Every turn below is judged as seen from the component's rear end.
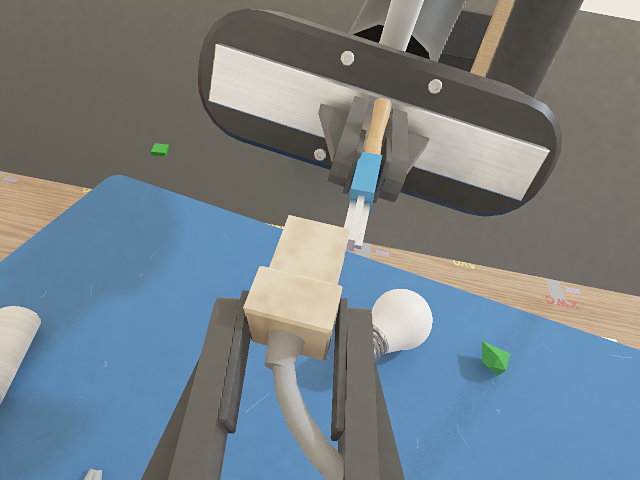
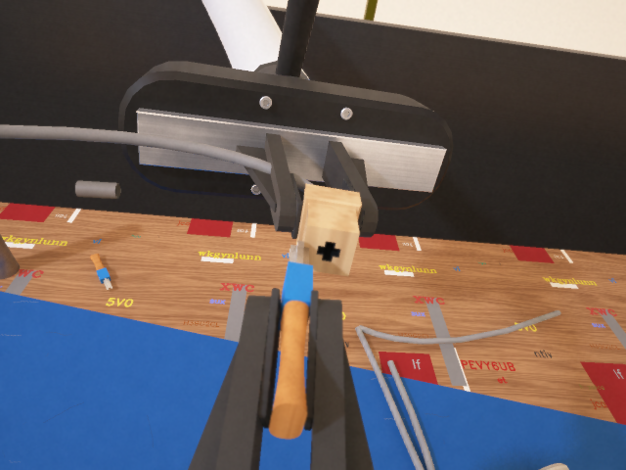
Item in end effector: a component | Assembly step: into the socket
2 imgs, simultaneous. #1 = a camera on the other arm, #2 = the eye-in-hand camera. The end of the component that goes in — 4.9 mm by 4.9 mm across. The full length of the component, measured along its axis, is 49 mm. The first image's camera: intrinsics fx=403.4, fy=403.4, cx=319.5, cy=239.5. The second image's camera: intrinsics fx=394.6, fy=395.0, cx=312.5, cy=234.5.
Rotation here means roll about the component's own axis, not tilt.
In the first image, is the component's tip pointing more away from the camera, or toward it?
toward
